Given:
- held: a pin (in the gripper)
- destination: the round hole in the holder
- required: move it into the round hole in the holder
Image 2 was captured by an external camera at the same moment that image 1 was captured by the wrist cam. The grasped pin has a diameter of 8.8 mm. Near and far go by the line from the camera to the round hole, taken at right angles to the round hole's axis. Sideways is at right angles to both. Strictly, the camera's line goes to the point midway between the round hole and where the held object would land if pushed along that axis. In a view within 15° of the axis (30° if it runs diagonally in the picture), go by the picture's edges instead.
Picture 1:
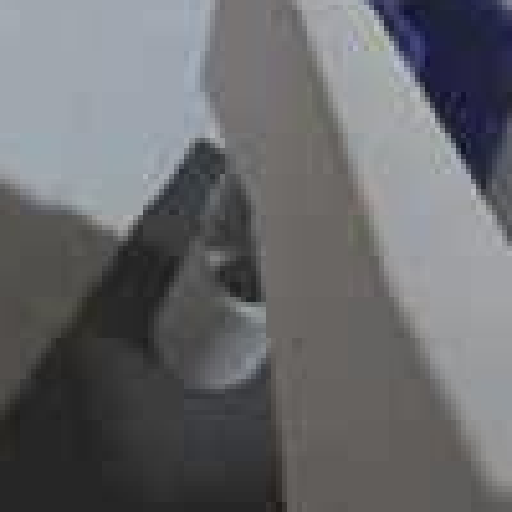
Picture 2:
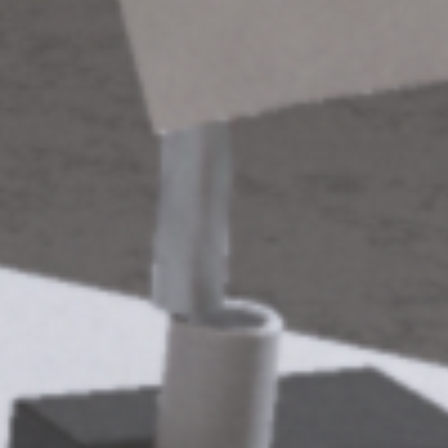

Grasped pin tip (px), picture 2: [186, 306]
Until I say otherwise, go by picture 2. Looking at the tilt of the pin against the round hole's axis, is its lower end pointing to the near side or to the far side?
Near side
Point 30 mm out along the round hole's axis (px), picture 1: [349, 100]
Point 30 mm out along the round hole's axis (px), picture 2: [251, 76]
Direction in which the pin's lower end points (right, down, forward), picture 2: [-0.05, 0.97, 0.24]
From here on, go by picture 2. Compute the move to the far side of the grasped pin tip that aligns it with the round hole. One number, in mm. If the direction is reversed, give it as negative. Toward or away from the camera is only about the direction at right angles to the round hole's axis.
-0.7
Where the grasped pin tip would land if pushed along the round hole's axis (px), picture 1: [239, 224]
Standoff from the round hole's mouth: 0.4 mm
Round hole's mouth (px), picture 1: [256, 261]
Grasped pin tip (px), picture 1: [240, 223]
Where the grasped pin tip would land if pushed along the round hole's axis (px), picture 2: [186, 309]
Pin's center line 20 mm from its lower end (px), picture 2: [198, 146]
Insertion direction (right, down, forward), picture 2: [-0.07, 0.96, 0.29]
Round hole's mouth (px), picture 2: [225, 315]
